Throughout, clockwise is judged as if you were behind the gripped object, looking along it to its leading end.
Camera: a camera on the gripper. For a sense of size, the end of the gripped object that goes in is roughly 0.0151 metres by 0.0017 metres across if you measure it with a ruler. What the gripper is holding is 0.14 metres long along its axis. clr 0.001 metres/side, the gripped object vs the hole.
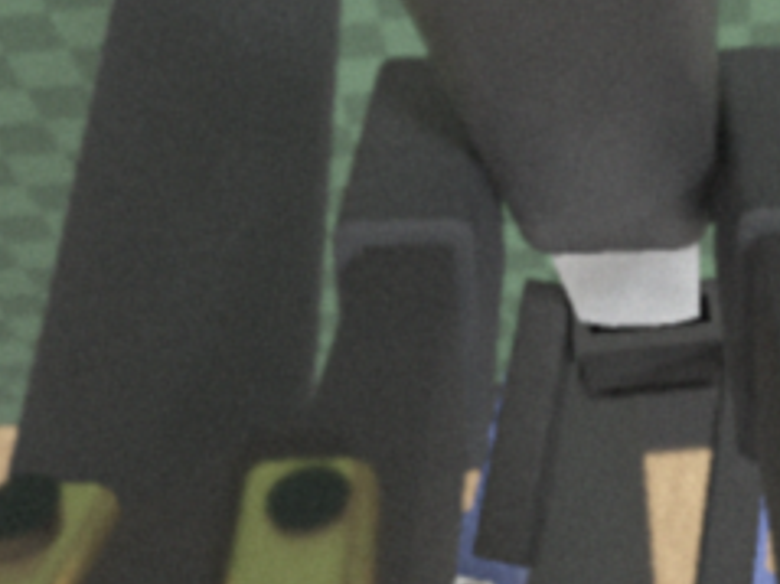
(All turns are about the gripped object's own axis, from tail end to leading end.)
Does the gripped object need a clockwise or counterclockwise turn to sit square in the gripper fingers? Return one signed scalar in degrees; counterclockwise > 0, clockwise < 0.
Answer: 0
